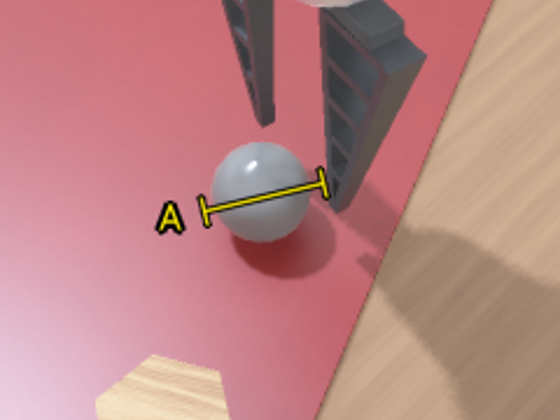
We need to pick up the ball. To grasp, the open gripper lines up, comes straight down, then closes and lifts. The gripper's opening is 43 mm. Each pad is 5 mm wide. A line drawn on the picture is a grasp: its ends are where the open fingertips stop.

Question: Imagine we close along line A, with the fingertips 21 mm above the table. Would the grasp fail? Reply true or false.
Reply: false
